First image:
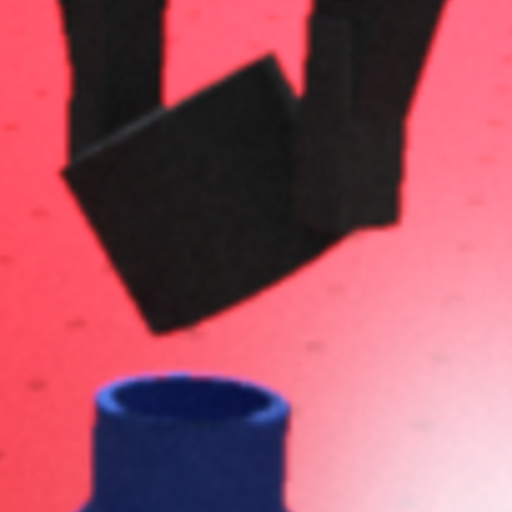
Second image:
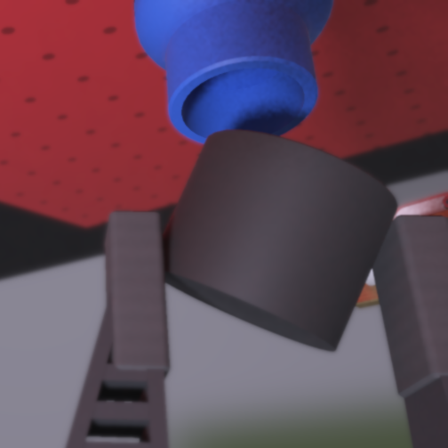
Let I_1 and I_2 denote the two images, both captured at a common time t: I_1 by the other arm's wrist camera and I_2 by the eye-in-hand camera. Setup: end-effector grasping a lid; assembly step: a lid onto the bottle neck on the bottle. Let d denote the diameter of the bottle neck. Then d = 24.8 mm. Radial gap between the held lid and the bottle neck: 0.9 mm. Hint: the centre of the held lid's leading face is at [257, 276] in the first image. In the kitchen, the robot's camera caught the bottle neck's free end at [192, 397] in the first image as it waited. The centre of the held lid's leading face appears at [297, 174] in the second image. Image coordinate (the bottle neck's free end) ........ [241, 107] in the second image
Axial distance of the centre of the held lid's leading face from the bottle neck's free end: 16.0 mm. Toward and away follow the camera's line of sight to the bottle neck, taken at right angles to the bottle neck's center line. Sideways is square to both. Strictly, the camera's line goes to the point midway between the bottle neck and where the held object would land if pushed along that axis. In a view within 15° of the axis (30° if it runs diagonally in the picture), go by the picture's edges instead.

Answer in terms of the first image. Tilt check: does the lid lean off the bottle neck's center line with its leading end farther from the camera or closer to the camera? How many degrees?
2.8° closer
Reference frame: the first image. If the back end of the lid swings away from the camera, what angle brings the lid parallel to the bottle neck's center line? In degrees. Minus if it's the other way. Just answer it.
-2.8
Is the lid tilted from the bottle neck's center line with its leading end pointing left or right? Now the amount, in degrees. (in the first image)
31.5° right
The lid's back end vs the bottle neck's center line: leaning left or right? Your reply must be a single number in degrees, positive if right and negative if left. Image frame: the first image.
-31.5
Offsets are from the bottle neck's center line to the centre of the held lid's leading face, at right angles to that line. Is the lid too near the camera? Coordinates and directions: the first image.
Yes
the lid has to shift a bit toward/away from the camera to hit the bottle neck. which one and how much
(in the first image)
away, 1 mm
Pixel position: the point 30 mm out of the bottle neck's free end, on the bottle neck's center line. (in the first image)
[201, 158]
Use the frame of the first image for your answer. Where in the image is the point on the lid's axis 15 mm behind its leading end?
[197, 168]
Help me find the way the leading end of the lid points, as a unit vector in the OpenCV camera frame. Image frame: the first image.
[0.49, 0.86, 0.14]
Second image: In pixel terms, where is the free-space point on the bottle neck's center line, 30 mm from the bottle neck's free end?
[259, 266]
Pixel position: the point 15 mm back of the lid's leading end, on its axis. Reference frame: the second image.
[258, 261]
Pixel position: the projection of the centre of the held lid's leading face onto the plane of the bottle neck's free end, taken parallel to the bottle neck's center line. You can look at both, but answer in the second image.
[285, 91]
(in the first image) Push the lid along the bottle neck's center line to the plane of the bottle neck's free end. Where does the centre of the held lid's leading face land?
[251, 403]
